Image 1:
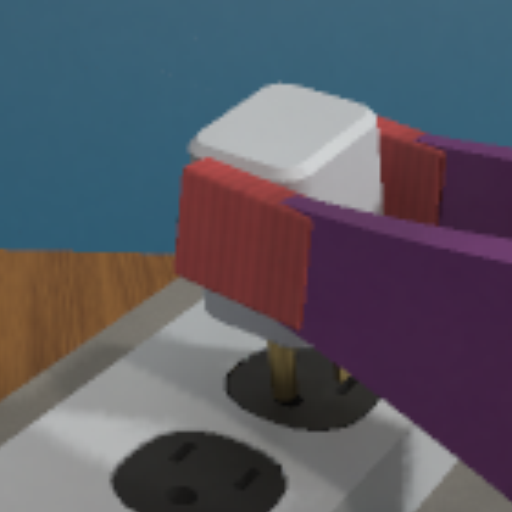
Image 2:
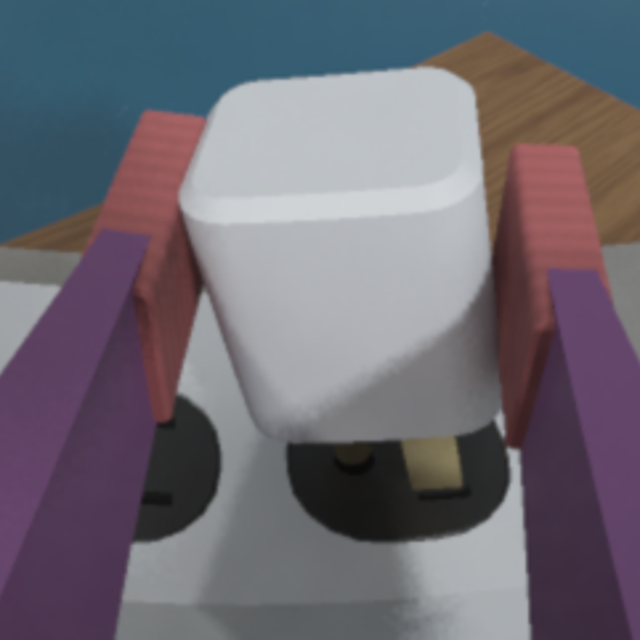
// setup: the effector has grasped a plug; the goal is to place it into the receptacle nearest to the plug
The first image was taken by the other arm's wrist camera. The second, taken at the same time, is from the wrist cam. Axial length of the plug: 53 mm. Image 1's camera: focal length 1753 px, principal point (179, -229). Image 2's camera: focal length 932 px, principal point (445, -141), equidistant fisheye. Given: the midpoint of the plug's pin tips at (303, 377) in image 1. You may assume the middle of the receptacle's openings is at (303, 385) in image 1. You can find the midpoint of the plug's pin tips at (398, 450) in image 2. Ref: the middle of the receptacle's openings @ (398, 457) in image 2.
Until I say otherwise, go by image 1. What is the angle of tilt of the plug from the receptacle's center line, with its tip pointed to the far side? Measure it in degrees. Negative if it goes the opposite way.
8

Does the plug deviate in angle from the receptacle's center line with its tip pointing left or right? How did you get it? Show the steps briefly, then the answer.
Tip at (303, 377)
50 mm back along its center line: (283, 137)
If it were straight, that would be at (330, 123)
The difference has a component of 44.5 px left
At about 5.61 px/mm, that's 44.5 / 5.61 = 7.9 mm
Its top leans asin(7.9 / 50) = 9° that way, so its tip points right
So: right

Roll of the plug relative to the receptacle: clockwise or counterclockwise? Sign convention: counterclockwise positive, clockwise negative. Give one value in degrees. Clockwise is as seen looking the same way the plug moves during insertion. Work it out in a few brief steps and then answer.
Across its tip, its midline runs from (273, 365) to (335, 390)
Matched to the receptacle, that would run from (270, 368) to (338, 387)
So it's rolled about 8° clockwise
So: -8
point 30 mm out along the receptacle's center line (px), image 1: (319, 235)
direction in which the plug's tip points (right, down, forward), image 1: [0.09, 0.95, 0.29]
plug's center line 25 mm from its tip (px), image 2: (369, 323)
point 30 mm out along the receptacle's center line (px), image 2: (416, 314)
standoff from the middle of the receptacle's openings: 1.7 mm
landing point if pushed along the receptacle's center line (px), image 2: (397, 457)
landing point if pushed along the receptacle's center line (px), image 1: (303, 386)
